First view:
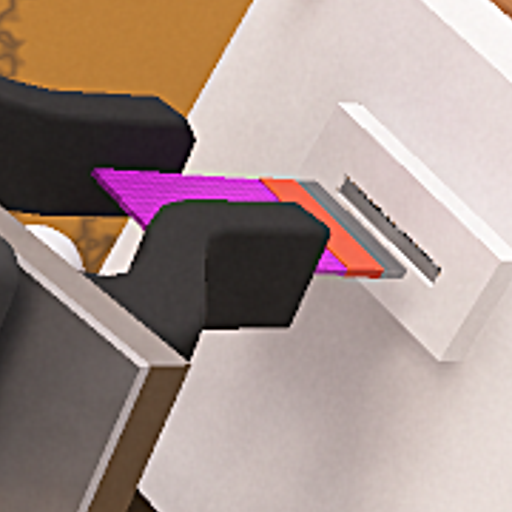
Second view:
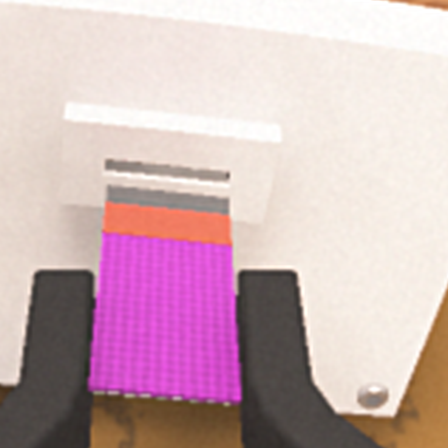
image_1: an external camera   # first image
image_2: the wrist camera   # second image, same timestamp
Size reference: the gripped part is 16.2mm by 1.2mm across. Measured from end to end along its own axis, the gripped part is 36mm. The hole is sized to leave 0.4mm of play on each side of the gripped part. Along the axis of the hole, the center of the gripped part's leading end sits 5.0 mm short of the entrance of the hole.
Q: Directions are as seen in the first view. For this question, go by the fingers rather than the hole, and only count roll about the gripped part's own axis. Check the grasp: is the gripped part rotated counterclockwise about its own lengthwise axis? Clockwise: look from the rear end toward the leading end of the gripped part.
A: No
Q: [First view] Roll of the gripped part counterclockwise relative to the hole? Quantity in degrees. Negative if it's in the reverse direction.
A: 0
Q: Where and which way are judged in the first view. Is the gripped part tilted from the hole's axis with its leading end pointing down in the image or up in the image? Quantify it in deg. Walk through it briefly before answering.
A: Leading end at [359, 229]
30 mm back along its center line: [175, 220]
If it were straight, that would be at [175, 223]
The difference has a component of 3.2 px up in the image
At about 9.66 px/mm, that's 3.2 / 9.66 = 0.3 mm
Its rear end leans asin(0.3 / 30) = 1° that way, so its leading end points down in the image
=> 1 degree down
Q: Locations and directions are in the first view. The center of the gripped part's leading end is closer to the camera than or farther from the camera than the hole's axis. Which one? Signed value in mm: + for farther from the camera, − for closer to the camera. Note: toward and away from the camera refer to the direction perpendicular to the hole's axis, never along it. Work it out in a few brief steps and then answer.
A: The first view: leading end at [359, 229], hole at [387, 230]
The second view: leading end at [167, 194], hole at [167, 172]
Let g be the gap along the axis, d the offset away from the first view's camera, and s the offset downward in the first view
s ≈ 0.1 mm
In the first view it looks 3.1 mm out along the axis: 0.63 g + 0.78 d = 3.1
In the second view it looks 0.1 mm across the axis (right is positive): -0.88 d + 0.48 s = 0.1
Solving: g = 5.0 mm, d = -0.1 mm
=> -0.1
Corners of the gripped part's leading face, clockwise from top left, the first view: [317, 181], [407, 270], [402, 279], [312, 189]
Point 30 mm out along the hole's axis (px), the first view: [207, 223]
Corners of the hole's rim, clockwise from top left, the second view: [105, 160], [230, 173], [227, 185], [104, 172]
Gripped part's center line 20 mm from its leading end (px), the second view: [166, 295]
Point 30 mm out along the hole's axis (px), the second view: [166, 325]
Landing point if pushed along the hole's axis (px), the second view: [167, 172]
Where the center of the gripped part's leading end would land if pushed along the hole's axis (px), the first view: [387, 230]
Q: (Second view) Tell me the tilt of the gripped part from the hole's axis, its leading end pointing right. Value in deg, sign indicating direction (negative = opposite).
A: 0
